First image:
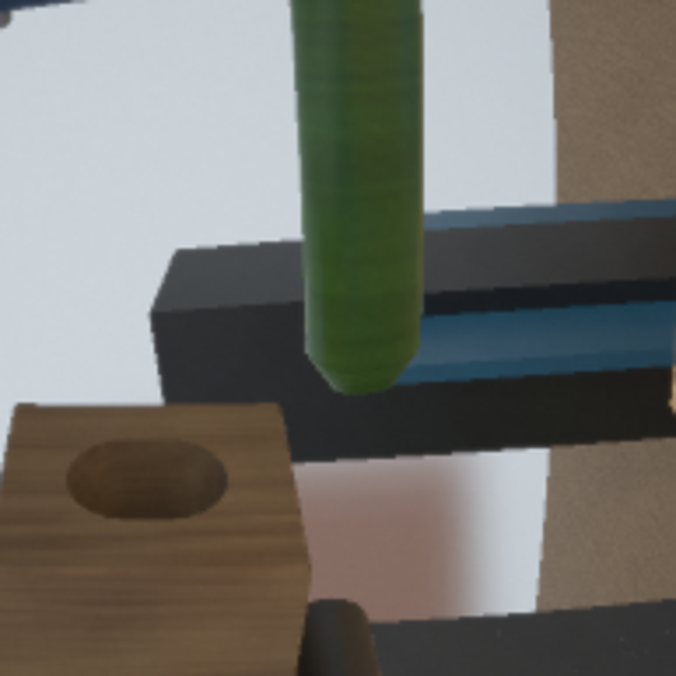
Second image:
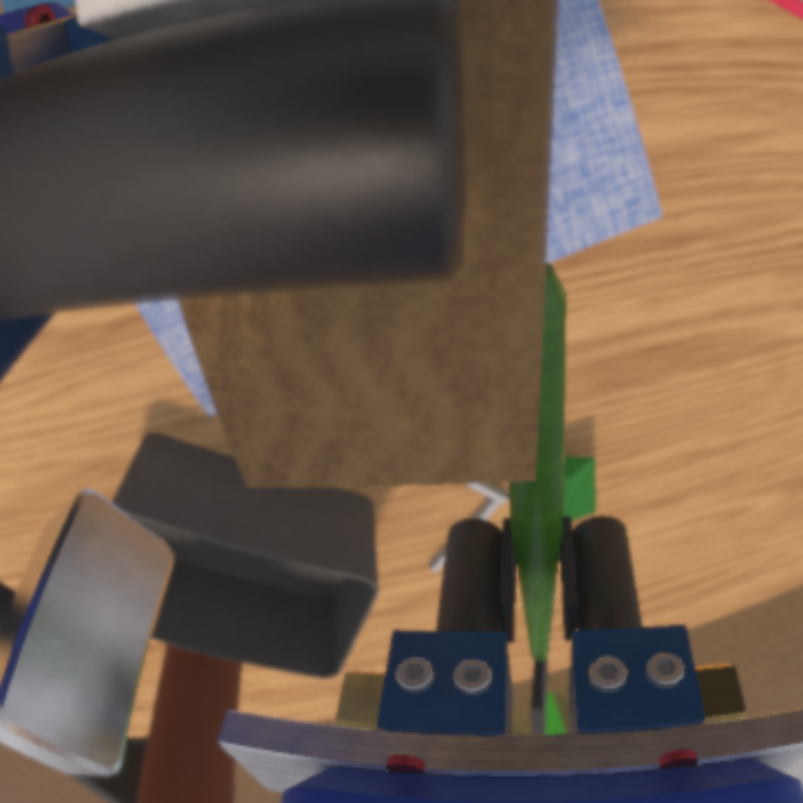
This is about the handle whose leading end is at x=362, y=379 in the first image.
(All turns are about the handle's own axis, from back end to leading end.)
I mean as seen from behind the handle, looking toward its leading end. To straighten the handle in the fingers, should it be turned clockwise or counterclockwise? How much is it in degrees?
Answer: clockwise, 4°

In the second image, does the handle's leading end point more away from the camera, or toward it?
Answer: toward

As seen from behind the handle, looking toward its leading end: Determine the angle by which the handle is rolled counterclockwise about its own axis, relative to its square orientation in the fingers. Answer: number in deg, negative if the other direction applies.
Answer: 4
